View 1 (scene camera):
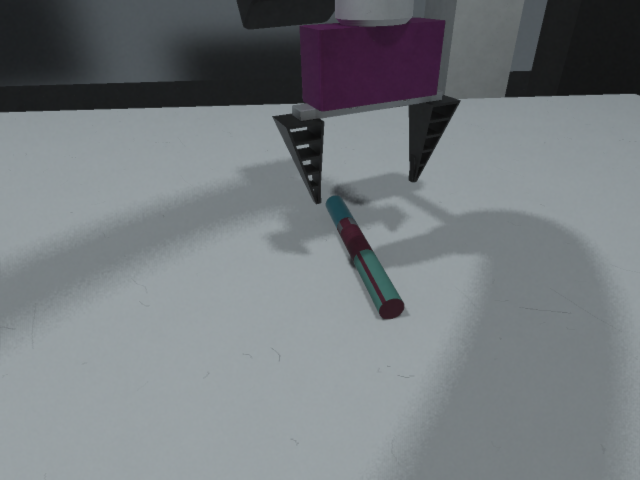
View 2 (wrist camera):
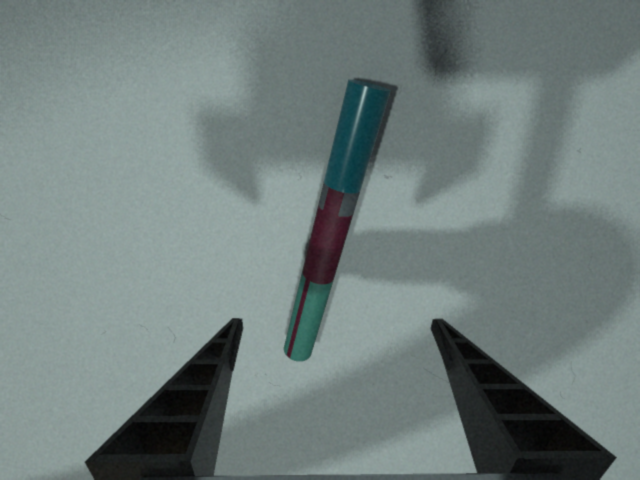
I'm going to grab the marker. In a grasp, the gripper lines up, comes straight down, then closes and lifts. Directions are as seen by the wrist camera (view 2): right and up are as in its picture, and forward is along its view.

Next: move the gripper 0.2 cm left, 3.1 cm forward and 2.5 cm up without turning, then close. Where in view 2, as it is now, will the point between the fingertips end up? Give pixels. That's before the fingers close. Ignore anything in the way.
(330, 250)

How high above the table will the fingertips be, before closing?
1.4 cm

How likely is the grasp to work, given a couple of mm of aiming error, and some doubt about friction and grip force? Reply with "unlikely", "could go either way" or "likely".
unlikely
